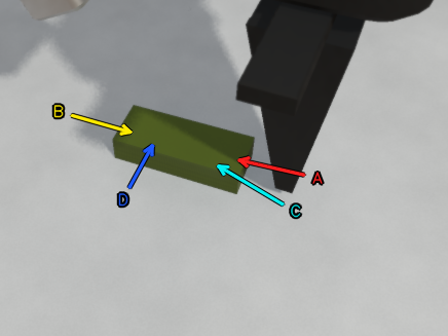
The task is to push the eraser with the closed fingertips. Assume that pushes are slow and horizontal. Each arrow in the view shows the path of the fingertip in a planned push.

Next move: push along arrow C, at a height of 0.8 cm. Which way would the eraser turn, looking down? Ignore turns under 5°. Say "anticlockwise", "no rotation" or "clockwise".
no rotation
